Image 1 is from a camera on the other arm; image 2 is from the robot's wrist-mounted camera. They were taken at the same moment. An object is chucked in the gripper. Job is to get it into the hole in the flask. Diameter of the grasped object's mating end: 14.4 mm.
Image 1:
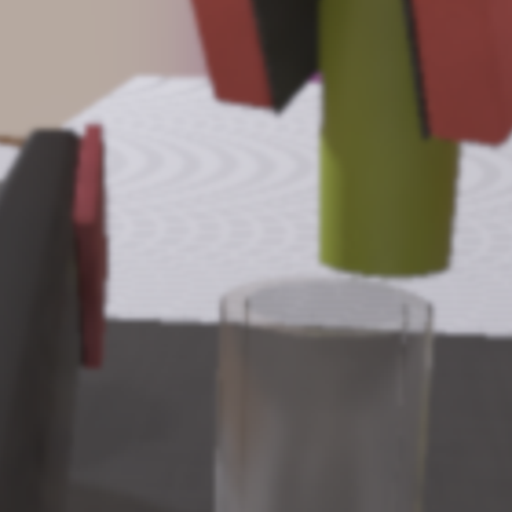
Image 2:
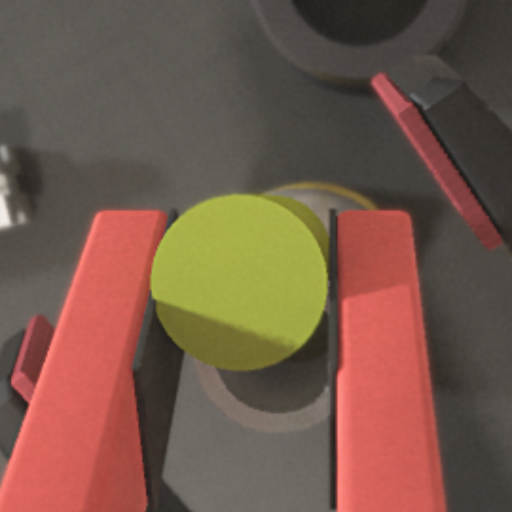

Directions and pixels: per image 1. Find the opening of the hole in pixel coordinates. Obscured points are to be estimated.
(326, 304)
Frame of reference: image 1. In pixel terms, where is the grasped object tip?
(384, 261)
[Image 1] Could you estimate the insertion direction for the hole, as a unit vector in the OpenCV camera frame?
[-0.02, 0.97, 0.25]
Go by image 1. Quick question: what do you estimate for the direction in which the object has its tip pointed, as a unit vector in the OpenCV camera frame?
[-0.02, 0.97, 0.25]
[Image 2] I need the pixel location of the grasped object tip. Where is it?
(273, 251)
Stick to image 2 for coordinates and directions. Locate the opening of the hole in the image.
(277, 350)
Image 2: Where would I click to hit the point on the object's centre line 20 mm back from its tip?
(257, 266)
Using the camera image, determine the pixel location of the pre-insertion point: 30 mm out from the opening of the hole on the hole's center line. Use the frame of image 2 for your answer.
(251, 402)
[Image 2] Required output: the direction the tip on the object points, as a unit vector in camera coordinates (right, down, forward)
[0.03, -0.10, 0.99]
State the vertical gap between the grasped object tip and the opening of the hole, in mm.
1.6
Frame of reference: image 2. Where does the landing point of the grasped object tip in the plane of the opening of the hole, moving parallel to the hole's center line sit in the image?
(275, 250)
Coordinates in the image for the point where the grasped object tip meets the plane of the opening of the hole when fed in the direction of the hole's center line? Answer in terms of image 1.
(383, 276)
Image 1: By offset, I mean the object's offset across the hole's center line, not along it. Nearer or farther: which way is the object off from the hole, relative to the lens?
Farther
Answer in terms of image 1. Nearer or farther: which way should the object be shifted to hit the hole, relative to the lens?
Nearer
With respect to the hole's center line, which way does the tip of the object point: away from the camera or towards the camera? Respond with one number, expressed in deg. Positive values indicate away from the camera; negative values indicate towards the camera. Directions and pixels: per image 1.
0
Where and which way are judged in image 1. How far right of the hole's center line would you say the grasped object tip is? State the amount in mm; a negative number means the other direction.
5.3
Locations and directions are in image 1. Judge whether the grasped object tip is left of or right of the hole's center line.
Right
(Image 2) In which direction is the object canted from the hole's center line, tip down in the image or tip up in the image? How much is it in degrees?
0 degrees
